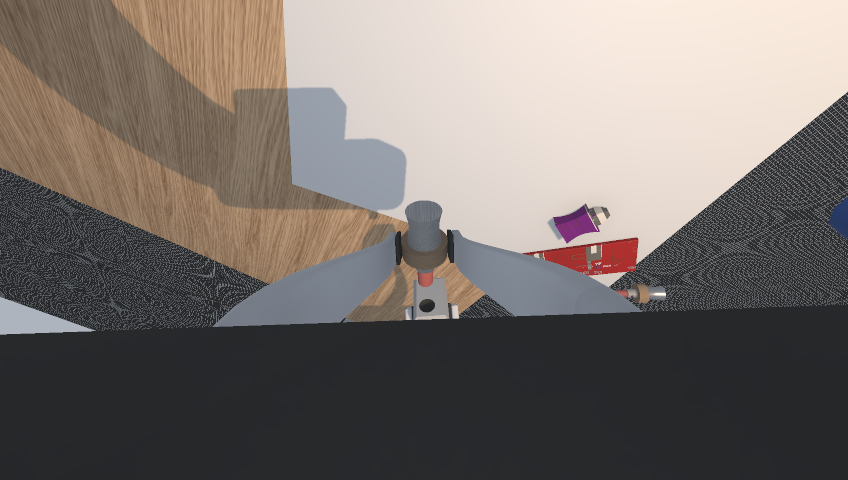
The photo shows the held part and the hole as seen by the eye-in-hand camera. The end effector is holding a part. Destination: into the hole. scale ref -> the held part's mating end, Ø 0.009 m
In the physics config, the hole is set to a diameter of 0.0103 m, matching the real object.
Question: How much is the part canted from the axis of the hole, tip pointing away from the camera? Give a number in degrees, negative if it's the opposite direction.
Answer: -0.2
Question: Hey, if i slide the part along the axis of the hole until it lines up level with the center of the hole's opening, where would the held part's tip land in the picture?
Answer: x=428, y=298
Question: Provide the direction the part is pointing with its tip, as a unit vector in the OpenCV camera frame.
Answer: [0.02, 0.75, 0.66]
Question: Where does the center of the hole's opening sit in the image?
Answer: x=427, y=305
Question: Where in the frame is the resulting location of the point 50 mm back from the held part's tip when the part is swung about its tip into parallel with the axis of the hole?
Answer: x=415, y=216
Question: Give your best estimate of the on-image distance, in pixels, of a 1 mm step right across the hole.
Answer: 1.6
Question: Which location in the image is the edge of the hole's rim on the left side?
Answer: x=419, y=306
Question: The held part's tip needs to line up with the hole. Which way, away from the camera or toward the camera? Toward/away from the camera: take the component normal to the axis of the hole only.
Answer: toward
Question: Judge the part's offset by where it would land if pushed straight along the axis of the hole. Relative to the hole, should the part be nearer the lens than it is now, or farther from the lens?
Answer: Nearer
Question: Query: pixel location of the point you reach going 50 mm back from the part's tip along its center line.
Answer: x=423, y=215
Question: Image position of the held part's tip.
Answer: x=425, y=281
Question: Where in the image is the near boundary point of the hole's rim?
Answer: x=428, y=312
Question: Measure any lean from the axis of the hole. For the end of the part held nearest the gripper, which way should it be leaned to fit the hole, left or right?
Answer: left
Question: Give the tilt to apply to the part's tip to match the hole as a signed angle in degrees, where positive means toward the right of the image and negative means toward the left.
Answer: +4.8°
